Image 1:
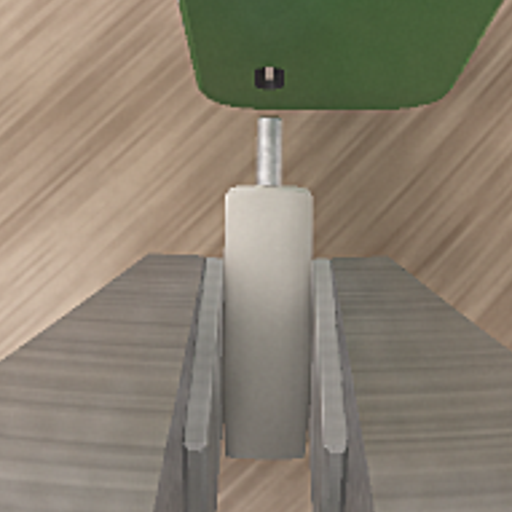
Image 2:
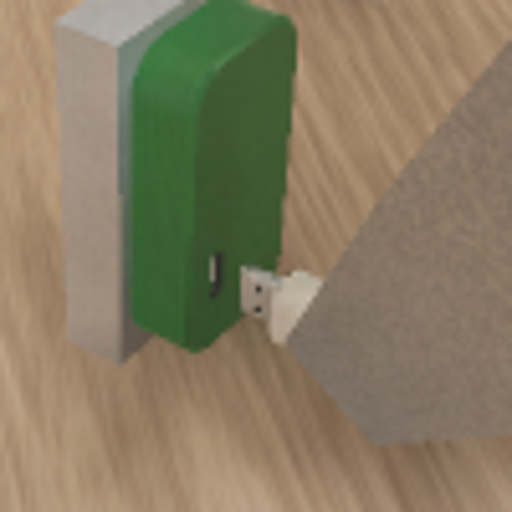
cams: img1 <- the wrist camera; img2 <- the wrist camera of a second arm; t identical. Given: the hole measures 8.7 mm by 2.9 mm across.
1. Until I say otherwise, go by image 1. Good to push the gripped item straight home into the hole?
Yes. It's lined up and straight, so push it straight in.
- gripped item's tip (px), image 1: (270, 124)
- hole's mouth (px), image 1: (269, 78)
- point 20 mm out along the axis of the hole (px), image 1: (265, 278)
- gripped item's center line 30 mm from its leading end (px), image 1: (265, 430)
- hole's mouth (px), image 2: (217, 274)
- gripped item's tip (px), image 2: (244, 286)
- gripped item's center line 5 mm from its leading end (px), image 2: (272, 299)
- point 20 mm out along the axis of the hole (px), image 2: (332, 327)
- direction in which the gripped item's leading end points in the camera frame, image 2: [-0.81, -0.40, 0.43]
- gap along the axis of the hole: 4.7 mm
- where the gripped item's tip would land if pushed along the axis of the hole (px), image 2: (217, 274)
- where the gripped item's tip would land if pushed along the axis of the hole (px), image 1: (270, 78)
